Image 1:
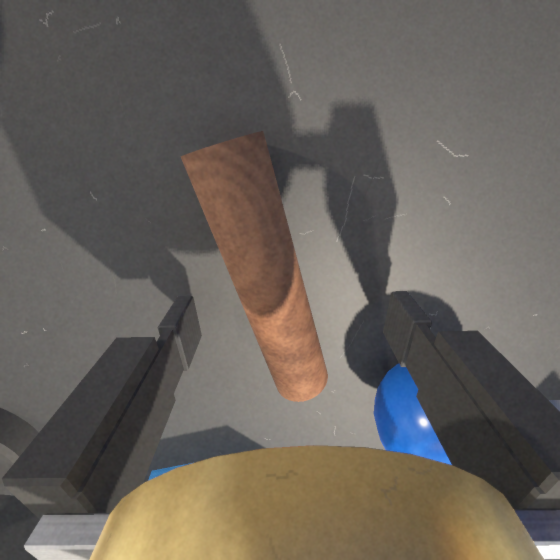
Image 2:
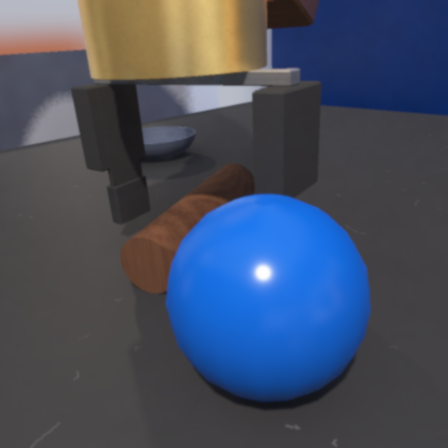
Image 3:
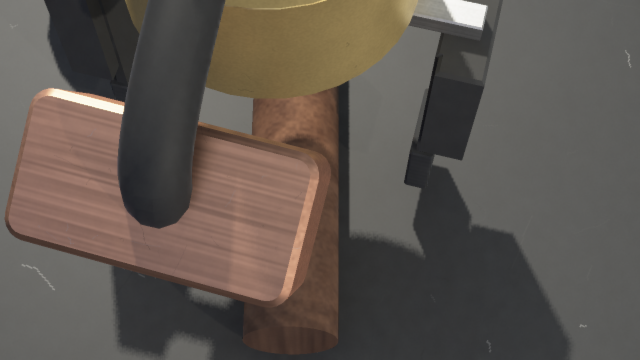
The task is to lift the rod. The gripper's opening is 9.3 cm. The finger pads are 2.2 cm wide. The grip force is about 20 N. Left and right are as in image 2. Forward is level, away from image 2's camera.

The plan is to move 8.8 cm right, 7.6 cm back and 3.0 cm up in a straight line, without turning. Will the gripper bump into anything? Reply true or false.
true
